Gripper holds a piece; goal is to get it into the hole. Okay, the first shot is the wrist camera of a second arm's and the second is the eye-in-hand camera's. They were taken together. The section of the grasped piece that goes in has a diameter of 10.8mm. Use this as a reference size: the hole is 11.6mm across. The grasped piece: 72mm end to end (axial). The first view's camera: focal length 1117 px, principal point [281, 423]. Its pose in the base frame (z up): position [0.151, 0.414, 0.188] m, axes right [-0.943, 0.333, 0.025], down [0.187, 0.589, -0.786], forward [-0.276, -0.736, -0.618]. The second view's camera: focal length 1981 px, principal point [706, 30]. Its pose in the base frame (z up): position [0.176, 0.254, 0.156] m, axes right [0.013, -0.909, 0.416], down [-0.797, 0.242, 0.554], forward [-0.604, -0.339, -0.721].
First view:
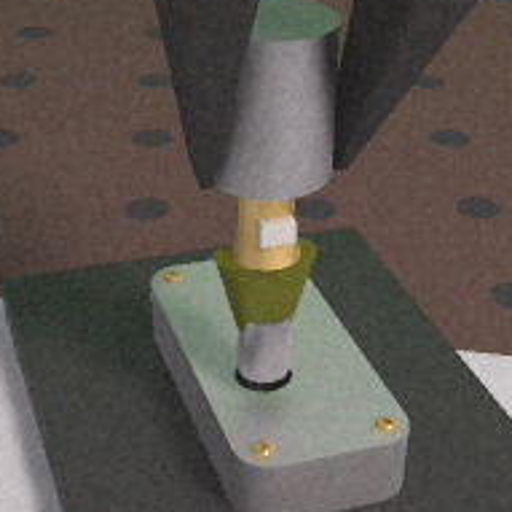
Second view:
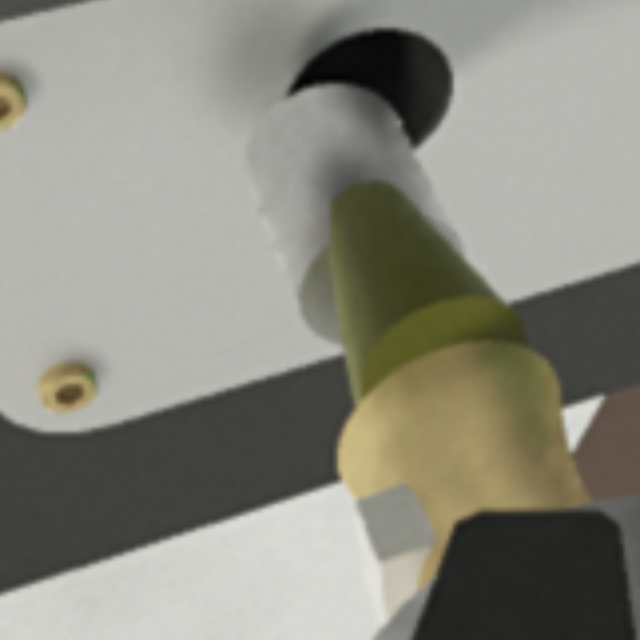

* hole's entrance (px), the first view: [263, 374]
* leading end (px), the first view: [263, 368]
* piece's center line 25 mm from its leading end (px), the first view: [265, 263]
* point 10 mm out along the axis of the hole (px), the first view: [263, 335]
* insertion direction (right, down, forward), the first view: [-0.02, 0.79, 0.62]
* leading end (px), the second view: [321, 146]
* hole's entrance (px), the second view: [369, 101]
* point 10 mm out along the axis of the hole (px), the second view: [413, 187]
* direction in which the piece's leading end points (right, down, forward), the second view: [-0.42, -0.55, 0.72]
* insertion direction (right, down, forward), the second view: [-0.42, -0.55, 0.72]
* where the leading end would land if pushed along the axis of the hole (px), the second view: [300, 100]
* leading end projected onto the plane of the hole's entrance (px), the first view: [263, 388]
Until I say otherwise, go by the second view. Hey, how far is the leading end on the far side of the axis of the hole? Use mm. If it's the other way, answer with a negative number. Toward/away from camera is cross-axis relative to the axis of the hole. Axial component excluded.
-3
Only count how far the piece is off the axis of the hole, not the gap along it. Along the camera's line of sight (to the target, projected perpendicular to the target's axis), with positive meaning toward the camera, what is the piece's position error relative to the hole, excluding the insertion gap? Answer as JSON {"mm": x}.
{"mm": 3}
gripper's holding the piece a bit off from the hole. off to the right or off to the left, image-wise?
to the left
